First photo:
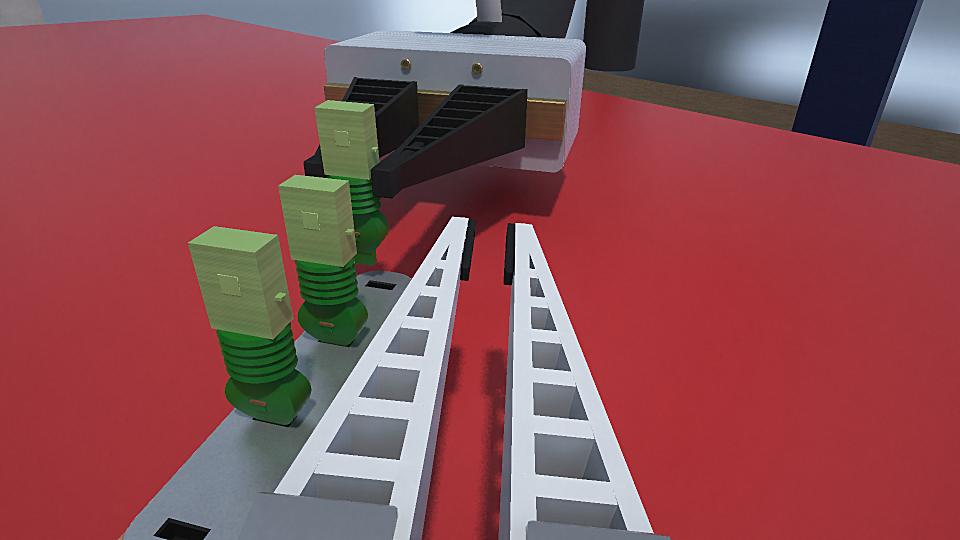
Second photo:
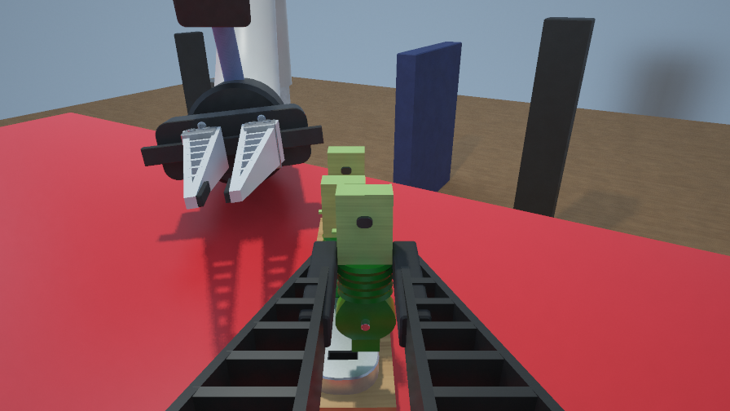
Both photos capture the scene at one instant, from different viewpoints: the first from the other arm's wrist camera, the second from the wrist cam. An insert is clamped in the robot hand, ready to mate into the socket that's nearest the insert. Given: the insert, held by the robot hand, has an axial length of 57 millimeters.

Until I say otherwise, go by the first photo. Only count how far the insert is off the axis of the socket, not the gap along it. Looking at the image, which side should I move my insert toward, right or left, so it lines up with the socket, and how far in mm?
Right, 5.3 mm
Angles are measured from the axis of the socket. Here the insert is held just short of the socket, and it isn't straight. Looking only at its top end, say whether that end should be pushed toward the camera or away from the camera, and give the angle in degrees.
Away from the camera, 2°
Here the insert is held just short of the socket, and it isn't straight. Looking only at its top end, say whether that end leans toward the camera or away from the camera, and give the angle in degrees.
Toward the camera, 2°
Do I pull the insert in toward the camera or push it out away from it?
Pull it in toward the camera, 6.9 mm.
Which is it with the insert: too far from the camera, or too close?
Too far from the camera, 6.9 mm.
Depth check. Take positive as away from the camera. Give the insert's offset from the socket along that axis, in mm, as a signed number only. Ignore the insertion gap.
+6.9
